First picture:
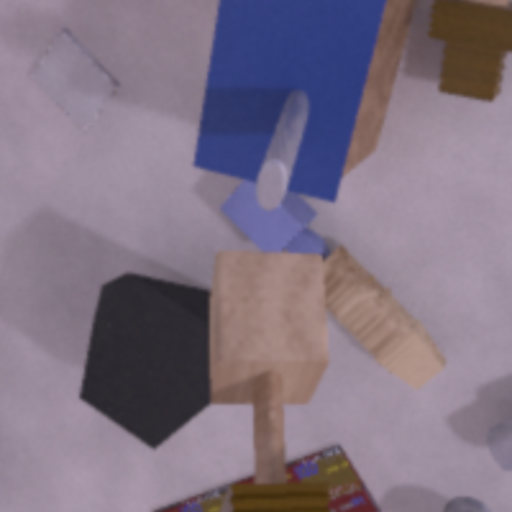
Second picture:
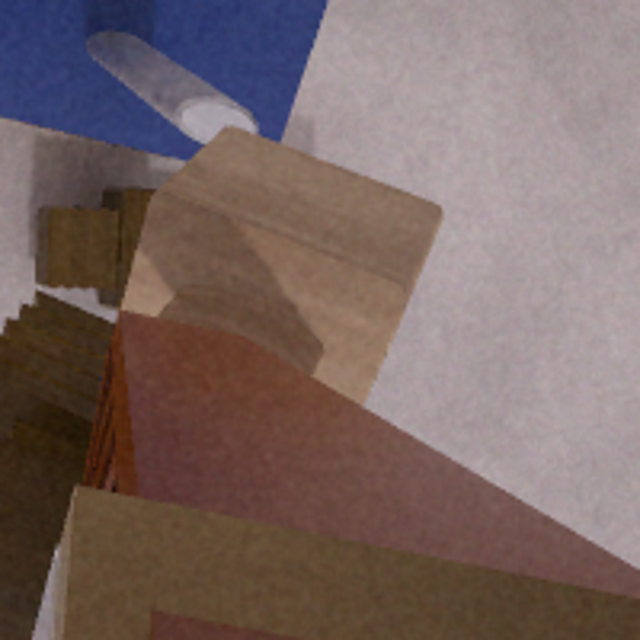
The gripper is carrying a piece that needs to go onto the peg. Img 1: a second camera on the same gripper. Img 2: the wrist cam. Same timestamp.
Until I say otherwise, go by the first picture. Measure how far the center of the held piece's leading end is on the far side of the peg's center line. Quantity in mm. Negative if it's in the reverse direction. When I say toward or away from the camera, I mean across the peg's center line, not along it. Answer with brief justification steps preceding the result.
The first picture: leading end at (263, 281), peg at (271, 186)
The second picture: leading end at (306, 240), peg at (218, 123)
Let g be the gap along the axis, d the offset away from the first picture's camera, and s the offset to the right in the first picture
s ≈ 3.6 mm
In the first picture it looks 14.9 mm out along the axis: 0.4 g + 0.92 d - 0.02 s = 14.9
In the second picture it looks 13.1 mm out along the axis: 0.41 g - 0.88 d + 0.25 s = 13.1
Solving: g = 33.5 mm, d = 1.7 mm
=> 1.7
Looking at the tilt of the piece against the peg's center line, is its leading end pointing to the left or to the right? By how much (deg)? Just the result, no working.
Left, 17°
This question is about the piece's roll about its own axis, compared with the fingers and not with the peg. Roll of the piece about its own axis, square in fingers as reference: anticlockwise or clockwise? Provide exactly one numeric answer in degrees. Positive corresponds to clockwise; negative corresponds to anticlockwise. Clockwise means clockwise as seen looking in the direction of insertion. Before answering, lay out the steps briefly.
Across its leading end, its midline runs from (212, 279) to (313, 282)
Square in the fingers, that would run from (212, 280) to (313, 281)
So it's rolled about 2° clockwise
=> 2
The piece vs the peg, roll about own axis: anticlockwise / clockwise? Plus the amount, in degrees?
Anticlockwise, 3°
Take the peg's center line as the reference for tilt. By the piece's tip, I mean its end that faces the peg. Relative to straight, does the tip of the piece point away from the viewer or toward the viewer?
toward
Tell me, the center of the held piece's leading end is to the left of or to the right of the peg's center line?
Right
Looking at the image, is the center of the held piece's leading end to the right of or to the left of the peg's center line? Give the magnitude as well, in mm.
Right, 3.6 mm
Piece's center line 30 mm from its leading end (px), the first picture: (269, 458)
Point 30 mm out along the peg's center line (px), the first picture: (248, 255)
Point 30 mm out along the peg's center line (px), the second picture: (321, 198)
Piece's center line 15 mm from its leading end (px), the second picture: (260, 307)
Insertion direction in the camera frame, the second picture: [-0.27, -0.37, 0.89]
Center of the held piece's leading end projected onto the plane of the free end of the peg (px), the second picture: (195, 147)
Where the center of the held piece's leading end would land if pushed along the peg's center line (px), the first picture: (286, 200)
